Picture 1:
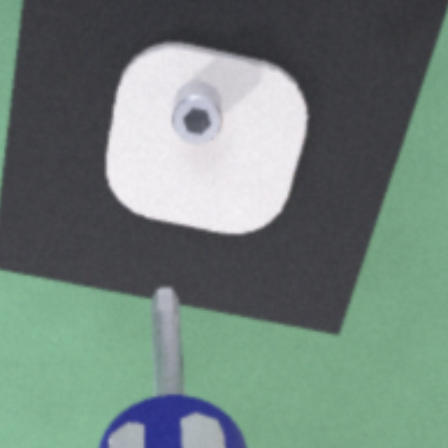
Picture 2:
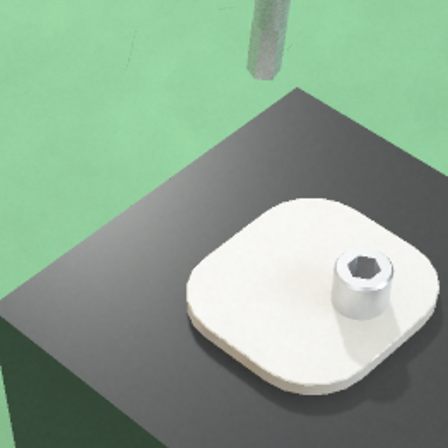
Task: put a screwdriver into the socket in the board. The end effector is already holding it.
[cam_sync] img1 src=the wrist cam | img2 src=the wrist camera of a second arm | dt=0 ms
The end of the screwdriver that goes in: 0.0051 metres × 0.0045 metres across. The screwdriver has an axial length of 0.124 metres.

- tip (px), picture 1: (164, 299)
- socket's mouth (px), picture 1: (197, 121)
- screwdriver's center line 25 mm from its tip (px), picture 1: (168, 362)
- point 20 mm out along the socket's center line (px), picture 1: (196, 169)
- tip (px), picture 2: (263, 70)
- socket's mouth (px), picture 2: (364, 267)
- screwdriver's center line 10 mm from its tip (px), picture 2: (270, 18)
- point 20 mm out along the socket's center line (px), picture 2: (377, 171)
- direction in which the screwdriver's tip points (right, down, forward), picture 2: [-0.03, 0.51, 0.86]
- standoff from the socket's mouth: 24.8 mm
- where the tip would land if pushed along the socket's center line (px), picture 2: (257, 192)
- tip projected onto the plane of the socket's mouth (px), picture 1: (167, 234)
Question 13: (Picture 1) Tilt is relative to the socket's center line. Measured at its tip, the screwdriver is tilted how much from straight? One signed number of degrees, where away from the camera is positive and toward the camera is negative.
+6°
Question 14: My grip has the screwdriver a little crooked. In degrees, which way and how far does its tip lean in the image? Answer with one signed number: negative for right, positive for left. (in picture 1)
2°
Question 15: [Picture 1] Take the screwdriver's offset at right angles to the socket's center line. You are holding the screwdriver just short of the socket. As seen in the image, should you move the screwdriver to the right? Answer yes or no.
Yes
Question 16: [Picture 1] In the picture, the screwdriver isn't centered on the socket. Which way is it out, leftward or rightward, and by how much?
Leftward, 5.0 mm
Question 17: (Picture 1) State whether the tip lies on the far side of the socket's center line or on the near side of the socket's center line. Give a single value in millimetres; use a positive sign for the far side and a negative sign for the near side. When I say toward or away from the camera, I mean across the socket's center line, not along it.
23.0
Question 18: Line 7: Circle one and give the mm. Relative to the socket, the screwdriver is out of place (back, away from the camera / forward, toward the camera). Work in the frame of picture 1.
Back, away from the camera, 23.0 mm
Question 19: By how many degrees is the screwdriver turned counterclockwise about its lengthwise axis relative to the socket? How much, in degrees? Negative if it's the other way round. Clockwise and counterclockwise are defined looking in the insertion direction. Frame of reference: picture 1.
12
